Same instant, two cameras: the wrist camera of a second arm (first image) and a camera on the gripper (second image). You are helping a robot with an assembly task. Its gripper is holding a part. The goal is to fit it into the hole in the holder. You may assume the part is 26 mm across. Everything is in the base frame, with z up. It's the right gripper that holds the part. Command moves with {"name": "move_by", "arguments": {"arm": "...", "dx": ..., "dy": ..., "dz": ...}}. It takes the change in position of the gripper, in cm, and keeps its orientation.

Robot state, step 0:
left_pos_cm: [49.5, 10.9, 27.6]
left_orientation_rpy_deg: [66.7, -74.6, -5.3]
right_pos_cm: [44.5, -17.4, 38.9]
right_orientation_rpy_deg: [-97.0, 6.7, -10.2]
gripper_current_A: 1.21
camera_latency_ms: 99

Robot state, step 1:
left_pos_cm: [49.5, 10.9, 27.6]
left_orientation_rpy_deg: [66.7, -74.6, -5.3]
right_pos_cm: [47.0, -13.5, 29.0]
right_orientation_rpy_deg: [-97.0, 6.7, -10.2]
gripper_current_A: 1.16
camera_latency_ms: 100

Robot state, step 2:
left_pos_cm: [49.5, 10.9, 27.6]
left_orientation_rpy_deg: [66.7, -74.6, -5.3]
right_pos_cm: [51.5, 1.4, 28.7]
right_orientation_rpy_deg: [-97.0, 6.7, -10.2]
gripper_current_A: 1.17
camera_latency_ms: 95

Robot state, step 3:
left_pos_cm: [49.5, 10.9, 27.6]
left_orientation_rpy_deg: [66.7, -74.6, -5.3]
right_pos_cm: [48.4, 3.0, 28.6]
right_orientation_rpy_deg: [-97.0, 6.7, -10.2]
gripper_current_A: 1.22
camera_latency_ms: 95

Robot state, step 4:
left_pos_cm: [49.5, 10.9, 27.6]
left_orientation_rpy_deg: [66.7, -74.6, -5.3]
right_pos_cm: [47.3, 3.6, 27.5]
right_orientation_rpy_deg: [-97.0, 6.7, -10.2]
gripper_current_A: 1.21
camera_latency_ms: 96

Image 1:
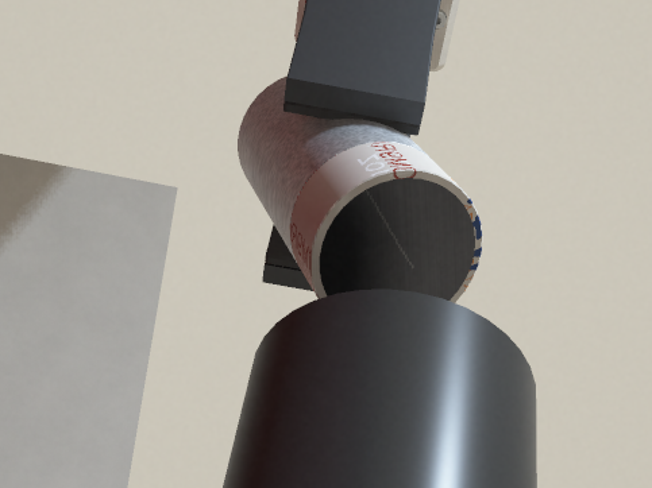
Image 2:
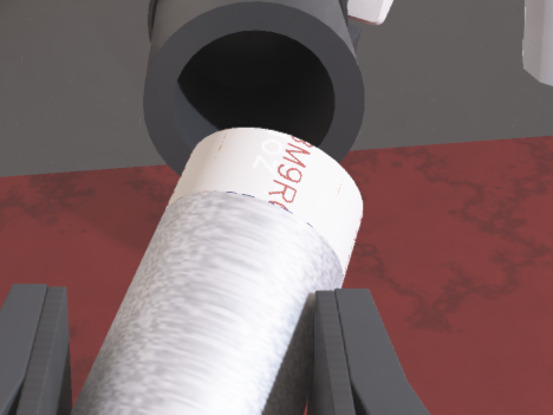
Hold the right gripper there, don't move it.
{"name": "move_by", "arguments": {"arm": "right", "dx": 0.0, "dy": 0.0, "dz": 0.0}}

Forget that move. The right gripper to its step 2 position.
{"name": "move_by", "arguments": {"arm": "right", "dx": 4.2, "dy": -2.2, "dz": 1.2}}
